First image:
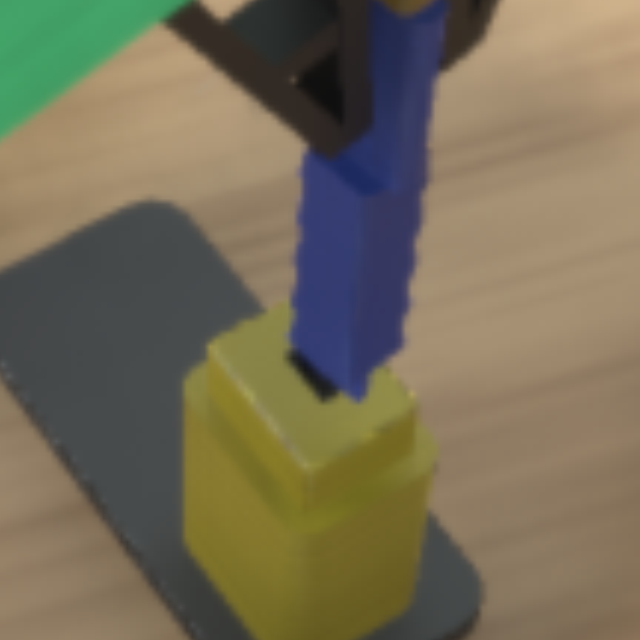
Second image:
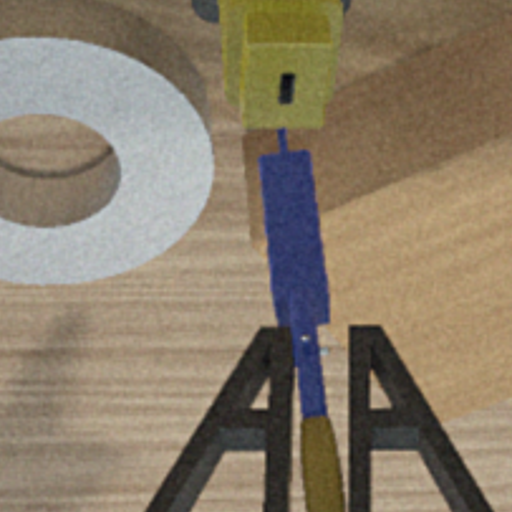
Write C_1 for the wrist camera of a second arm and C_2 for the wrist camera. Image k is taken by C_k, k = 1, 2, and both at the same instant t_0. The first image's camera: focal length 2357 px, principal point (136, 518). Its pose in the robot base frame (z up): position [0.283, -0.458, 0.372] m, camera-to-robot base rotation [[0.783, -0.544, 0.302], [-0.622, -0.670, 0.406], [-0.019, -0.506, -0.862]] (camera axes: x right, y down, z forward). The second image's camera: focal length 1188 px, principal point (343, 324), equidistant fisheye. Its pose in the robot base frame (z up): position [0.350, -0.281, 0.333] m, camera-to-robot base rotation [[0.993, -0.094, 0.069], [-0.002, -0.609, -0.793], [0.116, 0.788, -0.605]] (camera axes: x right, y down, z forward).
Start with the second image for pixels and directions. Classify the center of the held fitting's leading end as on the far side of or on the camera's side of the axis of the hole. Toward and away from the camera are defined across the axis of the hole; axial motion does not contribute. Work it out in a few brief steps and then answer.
The second image: tip at (282, 140), hole at (286, 88)
The first image: tip at (341, 381), hole at (313, 373)
Let g be the gap along the axis, d the offset away from the second image's camera, and s the offset to the right in the second image
s ≈ -1.4 mm
In the second image it looks 6.5 mm out along the axis: 0.66 g + 0.75 d = 6.5
In the first image it looks -0.4 mm out along the axis: 0.56 g - 0.56 d + 0.61 s = -0.4
Solving: g = 5.0 mm, d = 4.2 mm
Answer: Far side

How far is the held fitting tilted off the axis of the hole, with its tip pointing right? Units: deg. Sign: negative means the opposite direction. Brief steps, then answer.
Tip at (282, 140)
50 mm back along its center line: (322, 478)
If it were straight, that would be at (323, 476)
The difference has a component of 1.1 px left
At about 9.65 px/mm, that's 1.1 / 9.65 = 0.1 mm
Its rear end leans asin(0.1 / 50) = 0° that way
Answer: 0

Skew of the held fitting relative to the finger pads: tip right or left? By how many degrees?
7° left

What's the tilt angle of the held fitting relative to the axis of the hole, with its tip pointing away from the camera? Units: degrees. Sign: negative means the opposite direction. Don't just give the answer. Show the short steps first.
Tip at (282, 140)
50 mm back along its center line: (322, 478)
If it were straight, that would be at (323, 476)
The difference has a component of 2.4 px away from the camera
At about 4.84 px/mm, that's 2.4 / 4.84 = 0.5 mm
Its rear end leans asin(0.5 / 50) = 1° that way, so its tip points towards the camera
Answer: -1

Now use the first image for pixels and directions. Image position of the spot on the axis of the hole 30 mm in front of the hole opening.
(333, 128)

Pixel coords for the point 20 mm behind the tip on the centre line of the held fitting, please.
(359, 222)

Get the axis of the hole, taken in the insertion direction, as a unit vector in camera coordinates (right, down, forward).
[0.02, 0.51, 0.86]

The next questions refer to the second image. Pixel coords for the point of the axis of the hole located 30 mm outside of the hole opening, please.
(309, 263)

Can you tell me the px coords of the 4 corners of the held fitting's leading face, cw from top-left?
(276, 127), (285, 126), (288, 152), (279, 153)

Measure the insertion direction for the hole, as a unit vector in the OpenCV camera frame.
[-0.12, -0.79, 0.60]

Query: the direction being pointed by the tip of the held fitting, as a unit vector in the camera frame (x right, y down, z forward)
[-0.11, -0.79, 0.60]

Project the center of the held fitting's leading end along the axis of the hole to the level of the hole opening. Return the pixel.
(279, 114)

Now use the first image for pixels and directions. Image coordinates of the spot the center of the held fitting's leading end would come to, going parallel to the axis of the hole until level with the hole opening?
(338, 416)
